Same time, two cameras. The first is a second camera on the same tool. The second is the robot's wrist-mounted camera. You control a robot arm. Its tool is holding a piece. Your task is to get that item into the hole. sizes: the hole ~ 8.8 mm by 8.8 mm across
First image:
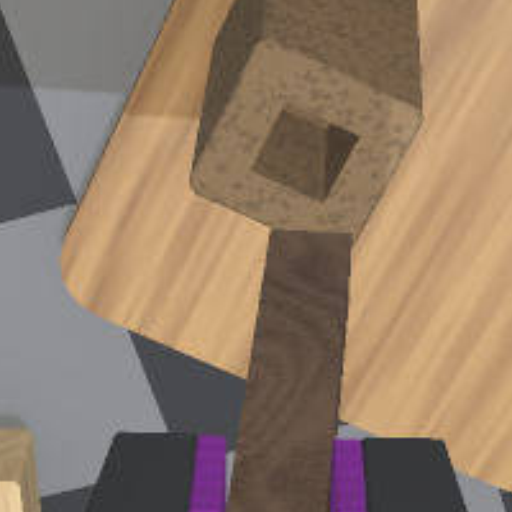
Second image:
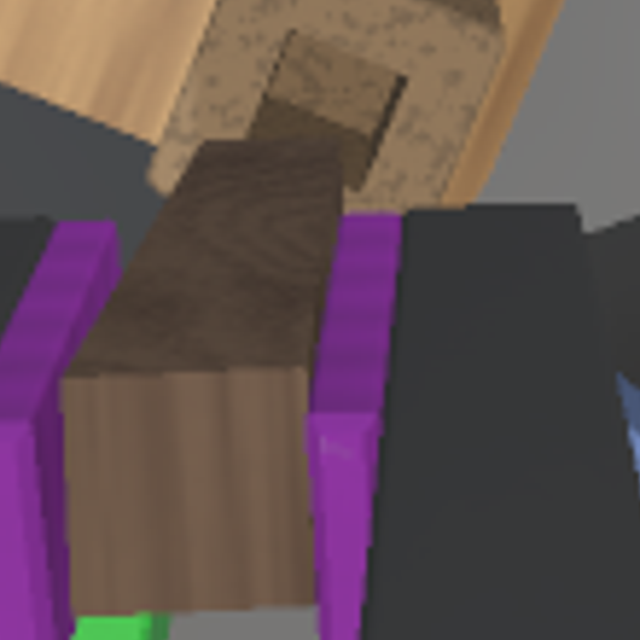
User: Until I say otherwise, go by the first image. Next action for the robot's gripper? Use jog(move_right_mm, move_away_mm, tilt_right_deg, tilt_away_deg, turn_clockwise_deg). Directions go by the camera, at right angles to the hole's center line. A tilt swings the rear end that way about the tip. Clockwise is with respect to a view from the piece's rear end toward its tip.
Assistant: jog(-1.3, 0.4, 2, -3, 24)
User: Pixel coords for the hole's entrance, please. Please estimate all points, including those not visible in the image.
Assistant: x=304, y=153
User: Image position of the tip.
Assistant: x=310, y=266
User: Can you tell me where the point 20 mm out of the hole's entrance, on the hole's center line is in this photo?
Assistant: x=298, y=239
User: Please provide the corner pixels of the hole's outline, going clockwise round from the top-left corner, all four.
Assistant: x=285, y=101, x=360, y=136, x=323, y=203, x=249, y=170
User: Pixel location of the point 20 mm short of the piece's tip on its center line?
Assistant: x=295, y=383
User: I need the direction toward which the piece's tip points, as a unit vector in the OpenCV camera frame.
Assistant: [0.07, -0.60, 0.79]
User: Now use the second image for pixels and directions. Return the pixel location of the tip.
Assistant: x=273, y=207
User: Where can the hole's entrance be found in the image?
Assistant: x=325, y=111
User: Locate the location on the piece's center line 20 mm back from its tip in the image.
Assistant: x=250, y=285
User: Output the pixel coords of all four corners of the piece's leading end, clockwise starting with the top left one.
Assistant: x=201, y=141, x=340, y=135, x=345, y=272, x=206, y=278
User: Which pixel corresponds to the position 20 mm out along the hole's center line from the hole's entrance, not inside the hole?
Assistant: x=304, y=175
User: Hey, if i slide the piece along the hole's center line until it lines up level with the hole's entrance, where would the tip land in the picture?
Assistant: x=307, y=116
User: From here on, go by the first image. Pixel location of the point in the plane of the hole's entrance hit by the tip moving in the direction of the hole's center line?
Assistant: x=316, y=150
